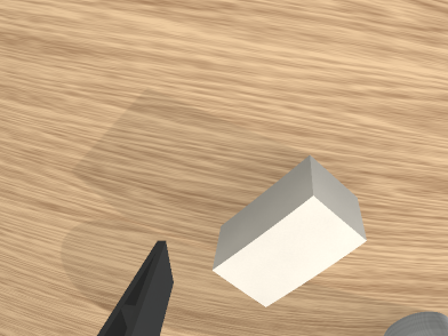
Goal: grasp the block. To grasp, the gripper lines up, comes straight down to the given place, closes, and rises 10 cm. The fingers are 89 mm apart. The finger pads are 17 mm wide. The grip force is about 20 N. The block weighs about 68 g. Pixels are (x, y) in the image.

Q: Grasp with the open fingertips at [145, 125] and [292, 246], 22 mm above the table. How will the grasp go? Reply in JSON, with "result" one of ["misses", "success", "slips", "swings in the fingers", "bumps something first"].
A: {"result": "bumps something first"}
